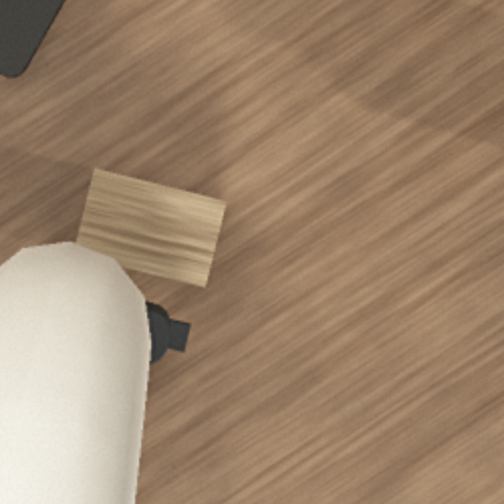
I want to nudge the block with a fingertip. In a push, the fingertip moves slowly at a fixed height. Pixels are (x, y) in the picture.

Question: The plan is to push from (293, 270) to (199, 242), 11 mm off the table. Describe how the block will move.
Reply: It slides along with almost no turn.
